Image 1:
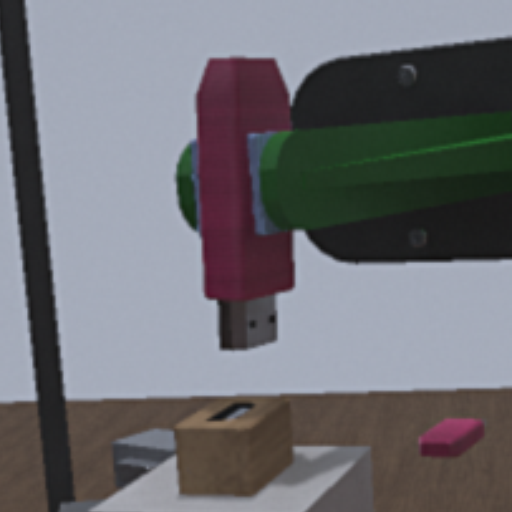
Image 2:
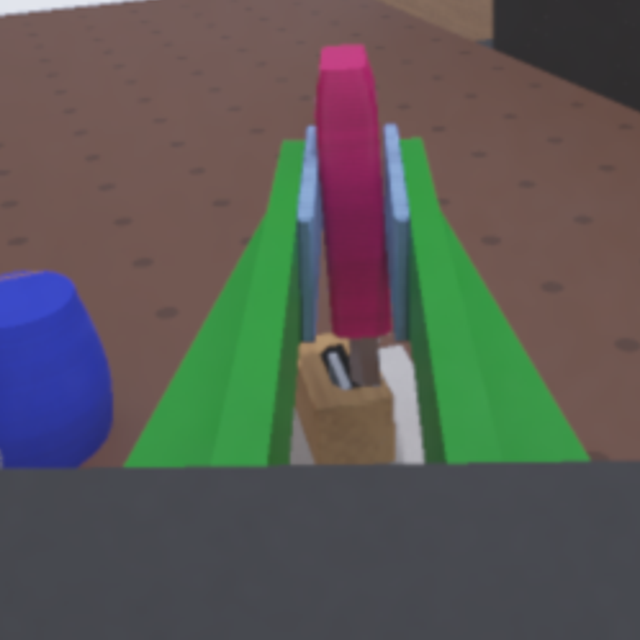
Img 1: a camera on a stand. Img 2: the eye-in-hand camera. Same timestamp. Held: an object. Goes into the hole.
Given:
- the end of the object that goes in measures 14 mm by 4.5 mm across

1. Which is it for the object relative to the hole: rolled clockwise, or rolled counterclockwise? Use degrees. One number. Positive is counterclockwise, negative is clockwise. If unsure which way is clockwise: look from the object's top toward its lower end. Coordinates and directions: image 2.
-14

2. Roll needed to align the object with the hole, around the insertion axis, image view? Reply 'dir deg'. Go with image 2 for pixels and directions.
ccw 14

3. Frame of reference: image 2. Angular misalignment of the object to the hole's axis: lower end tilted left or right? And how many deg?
2° right

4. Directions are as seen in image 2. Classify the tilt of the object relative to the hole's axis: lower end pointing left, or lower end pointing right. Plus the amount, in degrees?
2° right

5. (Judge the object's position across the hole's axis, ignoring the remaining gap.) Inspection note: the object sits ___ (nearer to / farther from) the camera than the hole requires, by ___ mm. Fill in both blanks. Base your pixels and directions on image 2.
Nearer to, 13.8 mm

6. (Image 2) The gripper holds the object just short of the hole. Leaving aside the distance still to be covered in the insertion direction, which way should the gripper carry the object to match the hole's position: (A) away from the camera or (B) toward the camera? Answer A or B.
A
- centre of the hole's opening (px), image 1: [233, 411]
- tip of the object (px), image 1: [252, 344]
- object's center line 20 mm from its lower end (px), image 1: [248, 231]
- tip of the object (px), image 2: [365, 362]
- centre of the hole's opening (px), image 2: [339, 366]
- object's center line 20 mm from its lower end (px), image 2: [356, 242]
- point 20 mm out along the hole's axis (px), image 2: [334, 256]
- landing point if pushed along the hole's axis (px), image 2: [367, 413]
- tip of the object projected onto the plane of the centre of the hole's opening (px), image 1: [255, 393]

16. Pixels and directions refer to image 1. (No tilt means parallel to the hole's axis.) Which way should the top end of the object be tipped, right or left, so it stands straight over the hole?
It should be tipped left.
